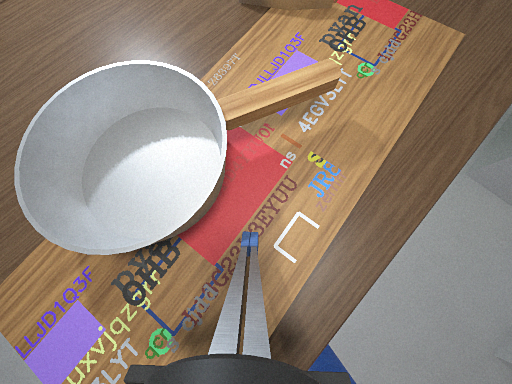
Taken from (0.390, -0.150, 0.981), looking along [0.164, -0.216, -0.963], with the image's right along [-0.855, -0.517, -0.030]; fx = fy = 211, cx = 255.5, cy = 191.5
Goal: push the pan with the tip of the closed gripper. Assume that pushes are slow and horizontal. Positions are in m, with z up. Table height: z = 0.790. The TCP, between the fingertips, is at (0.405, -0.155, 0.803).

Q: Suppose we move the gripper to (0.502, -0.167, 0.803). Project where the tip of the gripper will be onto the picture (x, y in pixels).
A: (166, 169)

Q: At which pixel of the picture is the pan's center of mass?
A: (151, 159)

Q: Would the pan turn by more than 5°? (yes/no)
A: no

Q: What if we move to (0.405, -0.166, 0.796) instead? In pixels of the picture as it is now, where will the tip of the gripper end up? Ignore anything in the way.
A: (257, 226)

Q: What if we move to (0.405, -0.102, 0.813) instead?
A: (211, 299)
